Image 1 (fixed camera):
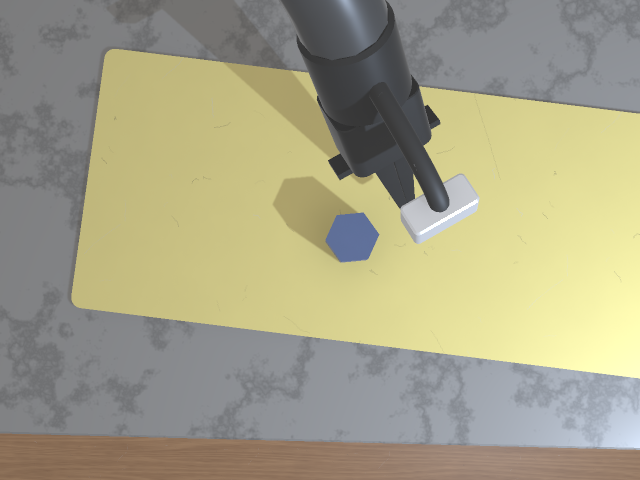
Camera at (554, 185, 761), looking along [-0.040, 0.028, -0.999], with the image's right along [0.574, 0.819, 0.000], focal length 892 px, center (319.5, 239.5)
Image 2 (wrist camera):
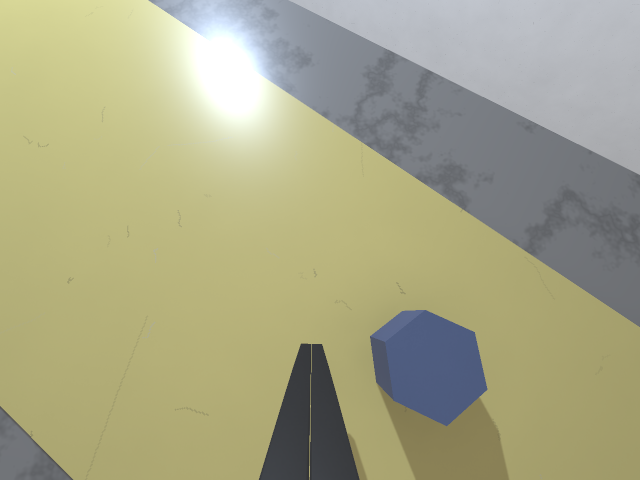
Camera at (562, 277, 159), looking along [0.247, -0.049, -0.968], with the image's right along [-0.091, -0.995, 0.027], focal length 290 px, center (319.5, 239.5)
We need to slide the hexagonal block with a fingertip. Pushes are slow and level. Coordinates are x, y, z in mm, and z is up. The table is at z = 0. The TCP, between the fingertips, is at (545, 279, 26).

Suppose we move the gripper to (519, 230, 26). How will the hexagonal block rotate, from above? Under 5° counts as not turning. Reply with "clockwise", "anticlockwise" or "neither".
anticlockwise

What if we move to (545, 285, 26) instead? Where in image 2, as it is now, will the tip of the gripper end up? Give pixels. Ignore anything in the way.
(297, 357)
